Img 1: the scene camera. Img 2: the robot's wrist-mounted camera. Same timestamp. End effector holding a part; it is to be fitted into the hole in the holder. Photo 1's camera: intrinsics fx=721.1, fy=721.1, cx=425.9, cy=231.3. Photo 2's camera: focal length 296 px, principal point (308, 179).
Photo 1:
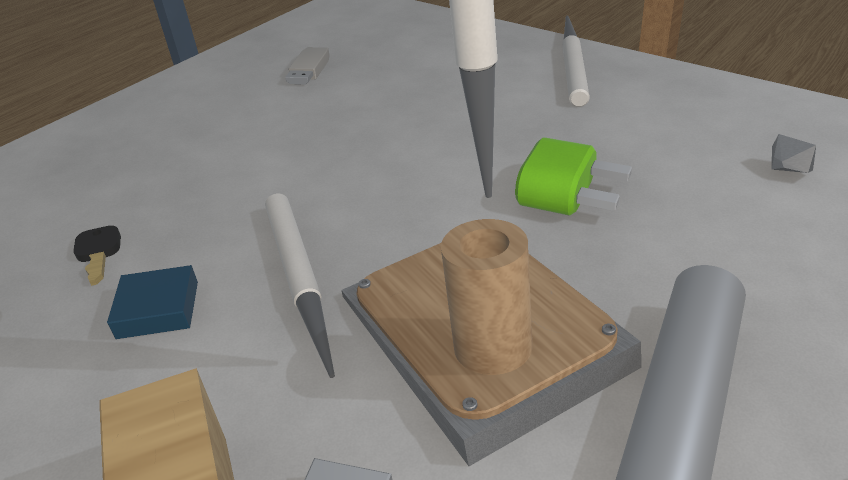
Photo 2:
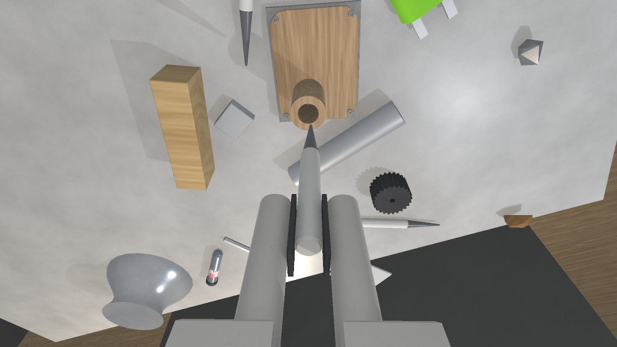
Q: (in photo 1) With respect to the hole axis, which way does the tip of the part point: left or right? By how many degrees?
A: 0 degrees
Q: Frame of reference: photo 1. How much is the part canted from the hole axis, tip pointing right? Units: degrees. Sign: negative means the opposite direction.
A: 0
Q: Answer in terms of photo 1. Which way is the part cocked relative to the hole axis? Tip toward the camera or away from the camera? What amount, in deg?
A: 0 degrees
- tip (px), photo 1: (488, 196)
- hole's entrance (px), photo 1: (484, 243)
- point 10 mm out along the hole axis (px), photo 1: (481, 215)
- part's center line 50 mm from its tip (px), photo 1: (473, 22)
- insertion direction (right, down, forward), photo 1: [0.12, 0.82, 0.56]
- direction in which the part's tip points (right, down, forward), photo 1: [0.12, 0.82, 0.56]
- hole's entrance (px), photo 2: (308, 113)
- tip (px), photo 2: (310, 125)
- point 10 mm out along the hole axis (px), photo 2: (308, 119)
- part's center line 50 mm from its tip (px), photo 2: (310, 164)
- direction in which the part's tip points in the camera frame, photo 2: [0.02, -0.56, 0.83]
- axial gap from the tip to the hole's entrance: 16.6 mm
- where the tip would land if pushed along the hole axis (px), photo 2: (310, 116)
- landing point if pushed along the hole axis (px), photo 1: (492, 243)
